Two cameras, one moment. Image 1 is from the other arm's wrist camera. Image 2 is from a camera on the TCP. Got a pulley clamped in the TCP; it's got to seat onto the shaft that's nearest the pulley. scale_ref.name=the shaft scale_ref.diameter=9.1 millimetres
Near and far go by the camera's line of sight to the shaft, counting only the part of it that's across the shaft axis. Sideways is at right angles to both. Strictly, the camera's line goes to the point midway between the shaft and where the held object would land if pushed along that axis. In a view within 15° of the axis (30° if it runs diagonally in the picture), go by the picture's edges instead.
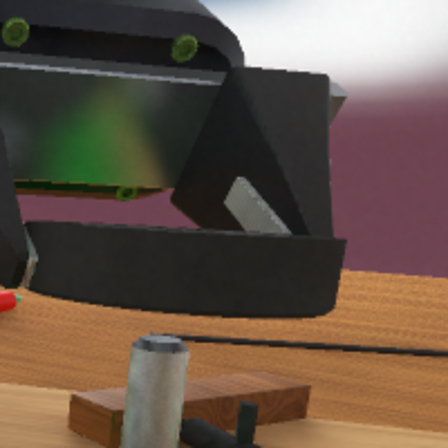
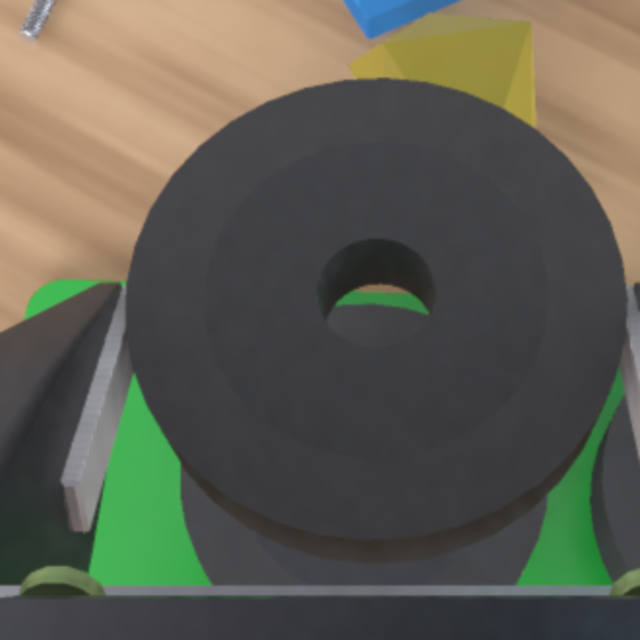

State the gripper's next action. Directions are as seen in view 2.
Shift the pulley 1.2 mm to the left and 2.4 mm toward the viewer. Then push it straight on.
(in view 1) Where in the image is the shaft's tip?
(161, 338)
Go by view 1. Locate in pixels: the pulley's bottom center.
(166, 296)
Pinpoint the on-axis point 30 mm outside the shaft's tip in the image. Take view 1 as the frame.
(183, 147)
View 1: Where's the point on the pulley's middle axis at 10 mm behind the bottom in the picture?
(175, 232)
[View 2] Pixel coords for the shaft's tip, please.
(365, 383)
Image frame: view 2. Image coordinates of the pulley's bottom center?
(378, 334)
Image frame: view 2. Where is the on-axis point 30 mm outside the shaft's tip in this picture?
(367, 251)
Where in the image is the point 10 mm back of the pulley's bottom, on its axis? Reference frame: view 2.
(376, 294)
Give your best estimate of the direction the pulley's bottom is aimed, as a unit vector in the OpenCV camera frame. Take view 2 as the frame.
[0.00, 0.38, 0.93]
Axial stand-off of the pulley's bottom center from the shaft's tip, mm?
7.3 mm
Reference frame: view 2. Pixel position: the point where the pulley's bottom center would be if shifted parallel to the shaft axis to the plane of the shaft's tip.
(378, 362)
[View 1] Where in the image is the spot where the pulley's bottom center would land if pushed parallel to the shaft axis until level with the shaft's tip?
(161, 342)
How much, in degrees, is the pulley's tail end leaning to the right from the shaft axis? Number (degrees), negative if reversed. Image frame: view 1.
0.9
